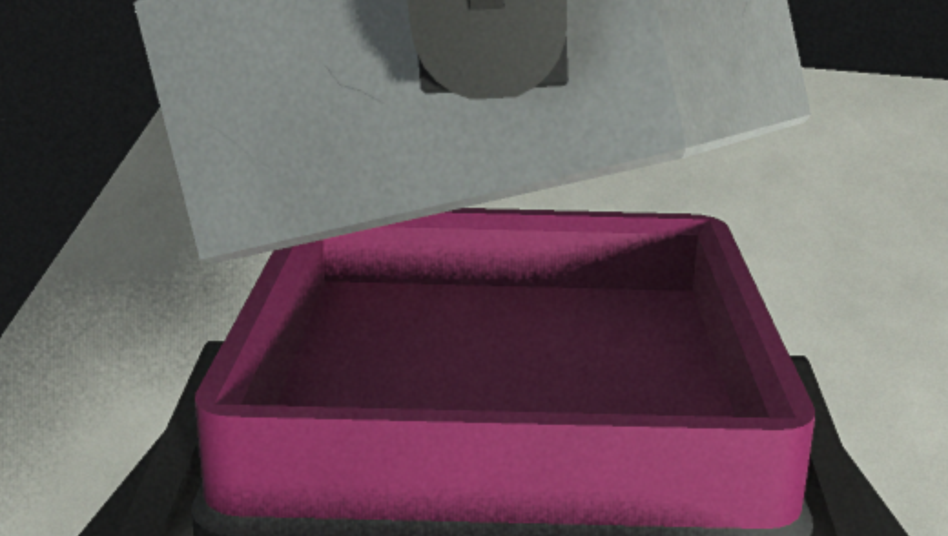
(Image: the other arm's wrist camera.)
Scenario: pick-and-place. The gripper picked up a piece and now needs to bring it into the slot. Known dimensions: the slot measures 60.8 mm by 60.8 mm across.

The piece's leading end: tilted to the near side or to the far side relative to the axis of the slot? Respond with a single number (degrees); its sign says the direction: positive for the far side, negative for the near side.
-17.7
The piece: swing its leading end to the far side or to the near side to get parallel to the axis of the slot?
Far side
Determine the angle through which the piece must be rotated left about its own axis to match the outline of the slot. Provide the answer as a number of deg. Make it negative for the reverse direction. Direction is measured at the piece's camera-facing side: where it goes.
-23.5
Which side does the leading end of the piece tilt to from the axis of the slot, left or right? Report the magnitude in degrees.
Right, 14.9°
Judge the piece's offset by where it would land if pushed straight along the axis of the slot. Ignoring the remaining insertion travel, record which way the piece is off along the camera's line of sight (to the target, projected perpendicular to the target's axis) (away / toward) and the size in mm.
Toward, 7 mm
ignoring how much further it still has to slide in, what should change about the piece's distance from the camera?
make it farther
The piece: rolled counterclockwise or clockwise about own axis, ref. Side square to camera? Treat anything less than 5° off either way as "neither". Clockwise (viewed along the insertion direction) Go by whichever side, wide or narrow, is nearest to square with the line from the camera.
Clockwise
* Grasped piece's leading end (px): (534, 186)
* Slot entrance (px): (508, 294)
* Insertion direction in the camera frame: [-0.03, 0.92, 0.38]
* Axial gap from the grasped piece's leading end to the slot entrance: 18 mm
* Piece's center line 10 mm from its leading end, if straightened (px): (537, 109)
